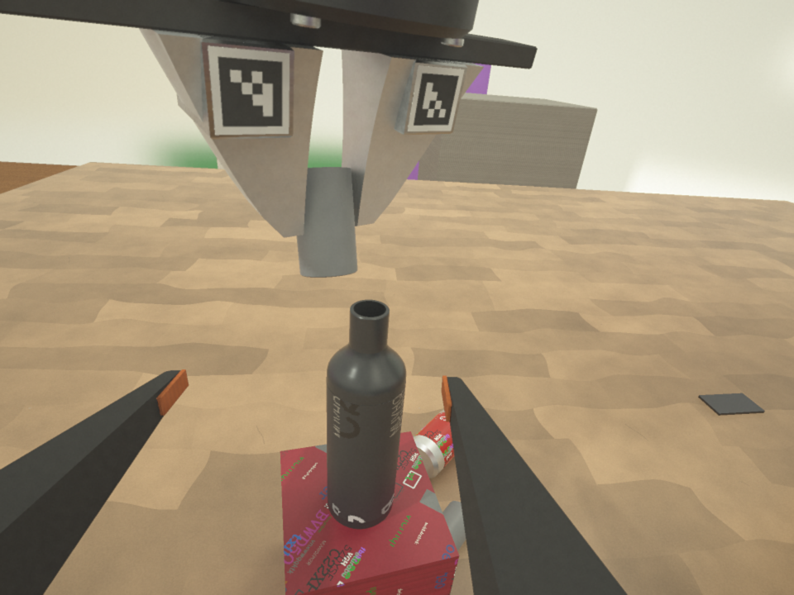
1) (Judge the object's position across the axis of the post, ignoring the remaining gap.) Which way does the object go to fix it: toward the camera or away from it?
Toward the camera, 3.0 mm.

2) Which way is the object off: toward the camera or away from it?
Away from the camera, 3.0 mm.

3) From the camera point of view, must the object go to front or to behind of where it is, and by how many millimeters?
To front, 3.0 mm

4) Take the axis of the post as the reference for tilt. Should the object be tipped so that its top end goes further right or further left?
right

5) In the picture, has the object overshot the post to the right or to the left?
It has overshot to the left.

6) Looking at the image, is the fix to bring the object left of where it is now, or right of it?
The fix is to bring it right.

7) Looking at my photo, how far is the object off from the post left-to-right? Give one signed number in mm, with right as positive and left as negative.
-12.1 mm

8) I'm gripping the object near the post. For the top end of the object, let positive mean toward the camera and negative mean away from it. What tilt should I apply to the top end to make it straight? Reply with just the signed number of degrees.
16

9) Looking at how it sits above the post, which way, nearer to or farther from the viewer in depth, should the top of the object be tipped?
Toward the viewer
